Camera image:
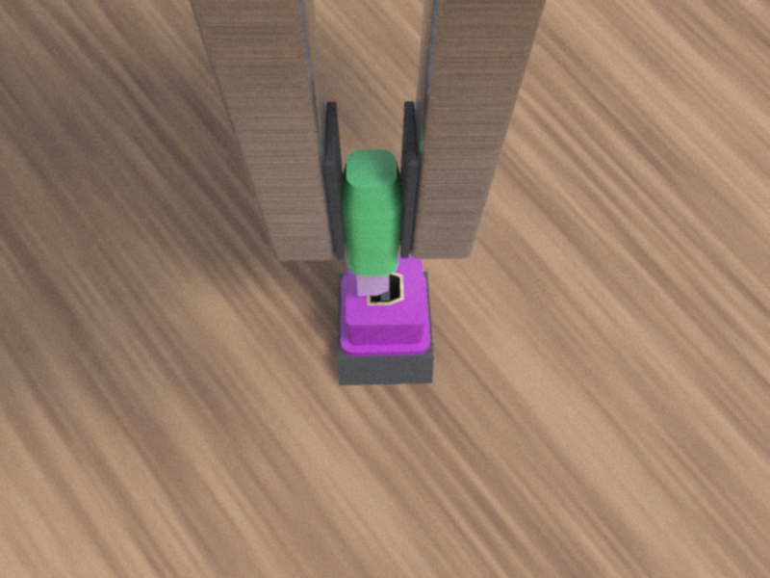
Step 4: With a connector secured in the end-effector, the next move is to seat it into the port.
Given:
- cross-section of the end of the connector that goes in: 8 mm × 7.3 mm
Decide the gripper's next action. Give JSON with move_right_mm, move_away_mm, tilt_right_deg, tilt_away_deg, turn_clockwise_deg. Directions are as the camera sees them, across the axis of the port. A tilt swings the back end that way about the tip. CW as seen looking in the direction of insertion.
{"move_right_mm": 3.0, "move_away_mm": 0.3, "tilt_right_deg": 0, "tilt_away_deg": 0, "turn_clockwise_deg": 0}
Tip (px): [373, 281]
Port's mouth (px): [385, 287]
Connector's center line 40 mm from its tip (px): [371, 174]
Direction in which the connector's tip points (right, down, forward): [-0.01, 0.46, 0.89]
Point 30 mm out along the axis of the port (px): [387, 218]
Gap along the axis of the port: 3.9 mm
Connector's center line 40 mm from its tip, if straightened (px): [371, 174]
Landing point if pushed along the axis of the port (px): [373, 288]
